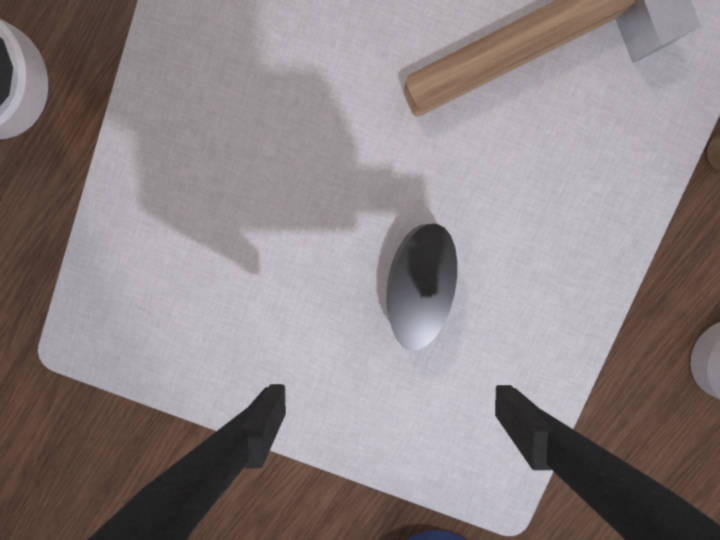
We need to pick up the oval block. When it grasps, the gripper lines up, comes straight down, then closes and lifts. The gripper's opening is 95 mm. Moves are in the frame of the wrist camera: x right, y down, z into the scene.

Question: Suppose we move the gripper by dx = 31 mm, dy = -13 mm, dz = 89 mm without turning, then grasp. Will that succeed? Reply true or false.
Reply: false

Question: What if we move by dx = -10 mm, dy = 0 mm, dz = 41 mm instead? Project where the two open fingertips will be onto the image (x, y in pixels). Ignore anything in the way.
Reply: (282, 374) and (451, 375)

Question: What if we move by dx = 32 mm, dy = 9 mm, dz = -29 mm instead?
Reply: (355, 448) and (609, 450)

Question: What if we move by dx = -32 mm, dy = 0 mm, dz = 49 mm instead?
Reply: (247, 370) and (409, 371)

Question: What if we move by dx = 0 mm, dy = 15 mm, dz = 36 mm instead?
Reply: (298, 405) and (471, 406)
